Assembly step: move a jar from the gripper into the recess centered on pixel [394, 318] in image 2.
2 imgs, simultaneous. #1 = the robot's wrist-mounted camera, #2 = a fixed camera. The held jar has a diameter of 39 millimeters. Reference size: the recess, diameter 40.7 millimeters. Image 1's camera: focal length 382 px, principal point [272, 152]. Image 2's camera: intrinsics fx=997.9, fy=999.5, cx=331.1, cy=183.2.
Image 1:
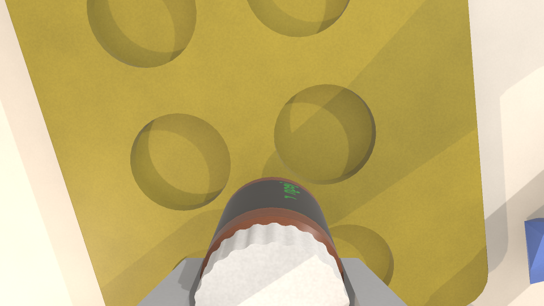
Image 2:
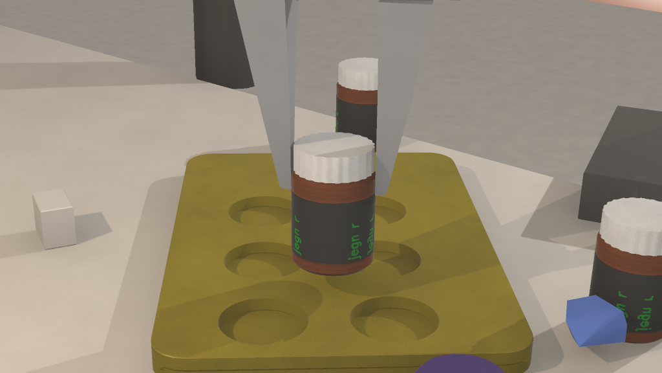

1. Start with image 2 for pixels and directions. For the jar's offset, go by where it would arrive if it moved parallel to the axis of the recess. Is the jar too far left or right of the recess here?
left
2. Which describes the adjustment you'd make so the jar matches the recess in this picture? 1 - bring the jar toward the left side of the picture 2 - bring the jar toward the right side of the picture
2
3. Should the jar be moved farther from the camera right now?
No
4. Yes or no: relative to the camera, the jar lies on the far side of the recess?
Yes
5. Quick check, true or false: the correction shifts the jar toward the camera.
True
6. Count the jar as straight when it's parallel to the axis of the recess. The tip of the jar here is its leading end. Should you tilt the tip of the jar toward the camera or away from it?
away
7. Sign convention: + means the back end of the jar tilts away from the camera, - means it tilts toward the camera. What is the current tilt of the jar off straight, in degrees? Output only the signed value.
+2
